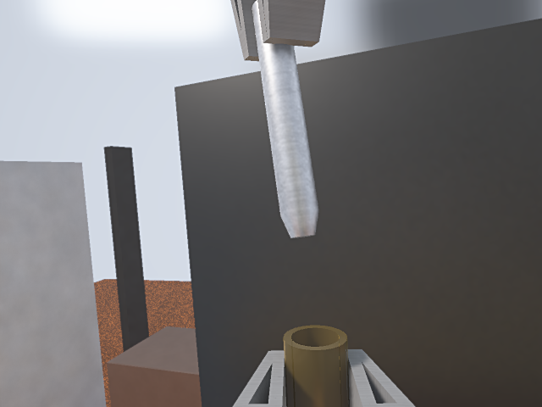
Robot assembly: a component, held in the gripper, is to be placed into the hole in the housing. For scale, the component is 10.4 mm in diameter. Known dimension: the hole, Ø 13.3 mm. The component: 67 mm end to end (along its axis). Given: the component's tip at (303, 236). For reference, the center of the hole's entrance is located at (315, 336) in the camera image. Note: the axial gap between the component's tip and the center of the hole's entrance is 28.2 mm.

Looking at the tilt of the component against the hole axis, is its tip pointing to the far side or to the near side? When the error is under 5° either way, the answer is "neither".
Near side

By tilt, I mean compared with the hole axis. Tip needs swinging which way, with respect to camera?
Away from the camera.

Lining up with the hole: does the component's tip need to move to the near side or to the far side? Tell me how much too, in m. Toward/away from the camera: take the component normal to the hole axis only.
Far side, 0.0021 m

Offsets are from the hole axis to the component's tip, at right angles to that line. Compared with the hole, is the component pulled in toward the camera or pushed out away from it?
Pulled in

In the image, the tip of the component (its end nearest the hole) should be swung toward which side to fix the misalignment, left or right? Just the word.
left

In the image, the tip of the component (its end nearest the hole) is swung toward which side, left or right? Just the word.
right
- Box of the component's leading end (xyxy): [291, 234, 315, 238]
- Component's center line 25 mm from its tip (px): (290, 146)
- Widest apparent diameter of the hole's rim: 48 px
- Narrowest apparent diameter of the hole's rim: 19 px
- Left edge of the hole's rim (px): (291, 336)
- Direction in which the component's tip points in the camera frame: [0.13, 0.98, -0.14]
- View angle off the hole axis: 68°
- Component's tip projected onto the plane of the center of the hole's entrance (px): (307, 339)
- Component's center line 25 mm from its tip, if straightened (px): (299, 142)
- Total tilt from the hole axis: 12°
